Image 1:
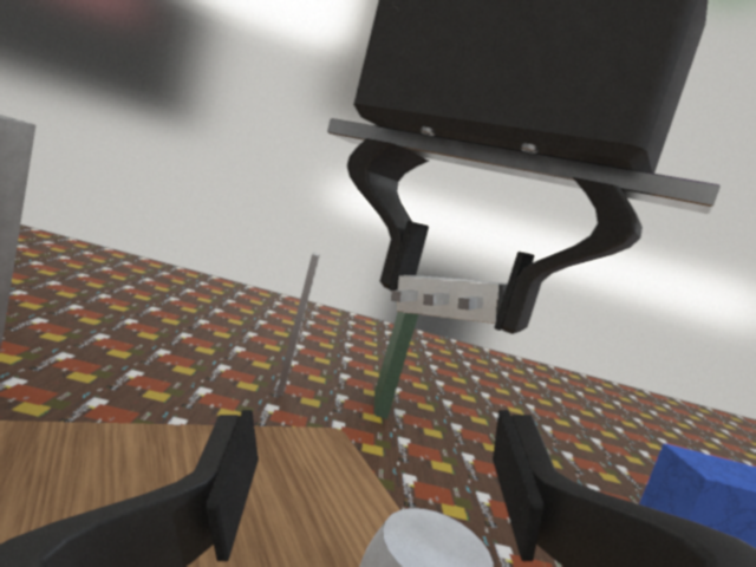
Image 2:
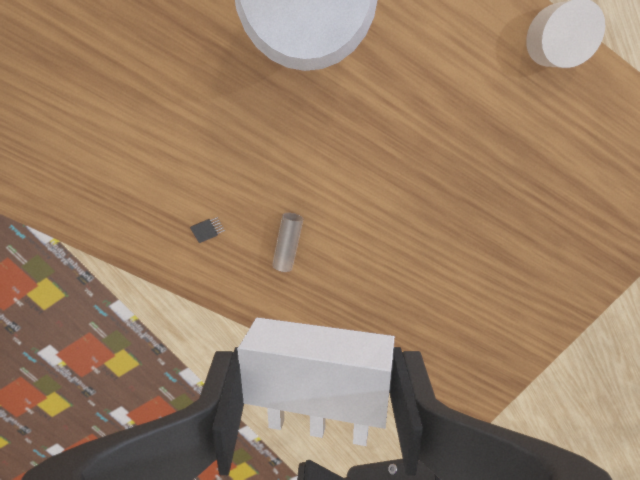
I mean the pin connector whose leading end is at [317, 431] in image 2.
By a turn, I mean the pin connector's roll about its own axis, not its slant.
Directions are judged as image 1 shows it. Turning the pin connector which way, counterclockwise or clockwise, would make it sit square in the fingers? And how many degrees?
13 degrees clockwise

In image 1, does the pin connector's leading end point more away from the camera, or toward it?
Toward

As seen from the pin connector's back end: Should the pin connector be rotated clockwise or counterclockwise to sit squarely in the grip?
Counterclockwise

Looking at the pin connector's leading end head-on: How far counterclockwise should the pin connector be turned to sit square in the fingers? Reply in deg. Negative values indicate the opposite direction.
-13
